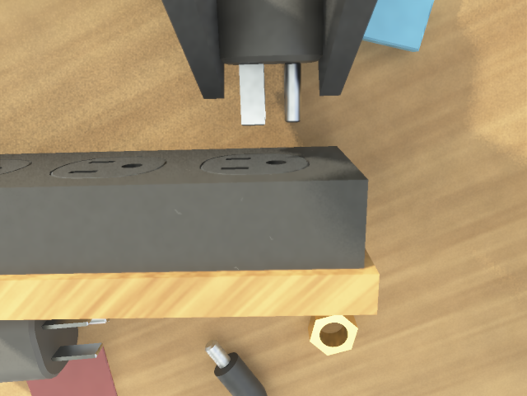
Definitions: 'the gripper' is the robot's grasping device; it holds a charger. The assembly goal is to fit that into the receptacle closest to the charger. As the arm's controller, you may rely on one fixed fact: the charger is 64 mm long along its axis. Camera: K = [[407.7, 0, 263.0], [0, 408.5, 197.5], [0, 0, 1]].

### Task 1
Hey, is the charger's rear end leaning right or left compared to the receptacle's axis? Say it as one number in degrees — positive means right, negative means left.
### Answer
0

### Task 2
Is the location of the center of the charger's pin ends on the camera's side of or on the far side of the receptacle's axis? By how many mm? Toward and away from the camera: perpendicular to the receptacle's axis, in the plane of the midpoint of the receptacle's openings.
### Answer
5 mm to the far side

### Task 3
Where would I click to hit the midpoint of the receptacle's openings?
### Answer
(255, 162)

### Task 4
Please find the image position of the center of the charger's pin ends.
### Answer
(272, 122)

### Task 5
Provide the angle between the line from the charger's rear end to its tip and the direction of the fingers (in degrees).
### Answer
64

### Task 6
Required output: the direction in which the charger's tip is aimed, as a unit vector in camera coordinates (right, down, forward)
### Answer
[0.03, 0.96, 0.29]

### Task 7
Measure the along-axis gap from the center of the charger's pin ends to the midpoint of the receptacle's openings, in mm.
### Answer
10

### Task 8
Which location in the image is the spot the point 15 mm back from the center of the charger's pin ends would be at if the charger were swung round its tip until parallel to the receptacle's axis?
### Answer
(271, 66)

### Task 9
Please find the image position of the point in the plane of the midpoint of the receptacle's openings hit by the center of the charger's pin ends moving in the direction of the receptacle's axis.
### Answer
(273, 158)
